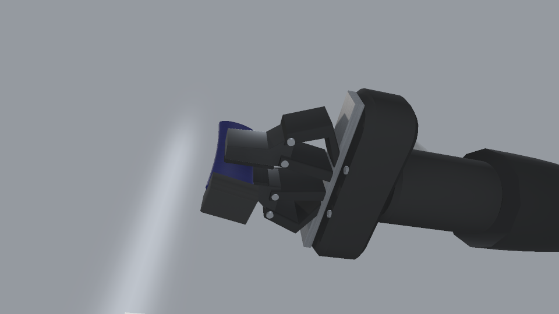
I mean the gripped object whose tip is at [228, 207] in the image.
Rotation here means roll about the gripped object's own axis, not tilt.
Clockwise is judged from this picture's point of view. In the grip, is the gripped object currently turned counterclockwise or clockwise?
clockwise
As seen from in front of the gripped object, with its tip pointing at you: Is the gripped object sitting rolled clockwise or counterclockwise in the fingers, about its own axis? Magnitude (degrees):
9.5° clockwise
